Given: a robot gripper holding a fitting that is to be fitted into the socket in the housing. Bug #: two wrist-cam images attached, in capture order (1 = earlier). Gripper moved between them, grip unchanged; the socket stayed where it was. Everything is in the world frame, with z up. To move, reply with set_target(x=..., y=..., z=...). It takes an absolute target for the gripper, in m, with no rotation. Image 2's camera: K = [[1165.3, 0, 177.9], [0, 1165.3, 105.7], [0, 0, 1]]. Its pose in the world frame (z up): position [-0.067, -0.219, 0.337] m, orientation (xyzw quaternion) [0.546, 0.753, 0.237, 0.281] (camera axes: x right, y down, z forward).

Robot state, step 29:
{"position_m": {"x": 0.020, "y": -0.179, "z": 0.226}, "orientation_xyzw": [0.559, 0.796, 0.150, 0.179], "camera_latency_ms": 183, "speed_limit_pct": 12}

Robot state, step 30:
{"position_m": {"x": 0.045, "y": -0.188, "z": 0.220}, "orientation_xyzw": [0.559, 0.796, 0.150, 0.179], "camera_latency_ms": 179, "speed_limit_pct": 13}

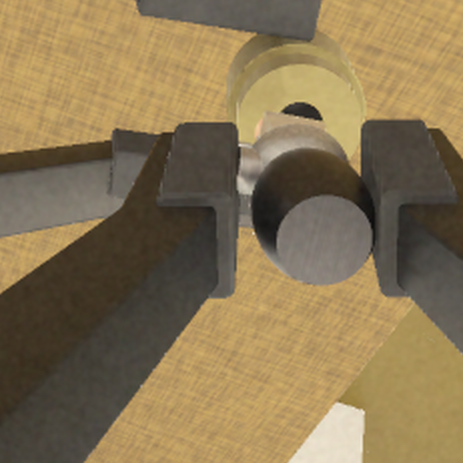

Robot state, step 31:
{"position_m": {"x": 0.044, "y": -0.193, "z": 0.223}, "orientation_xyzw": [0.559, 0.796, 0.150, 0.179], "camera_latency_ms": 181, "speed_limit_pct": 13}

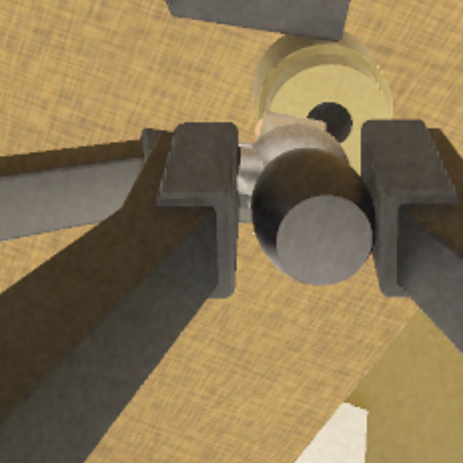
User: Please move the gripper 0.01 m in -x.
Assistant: set_target(x=0.034, y=-0.193, z=0.223)

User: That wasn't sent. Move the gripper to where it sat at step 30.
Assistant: set_target(x=0.045, y=-0.188, z=0.220)
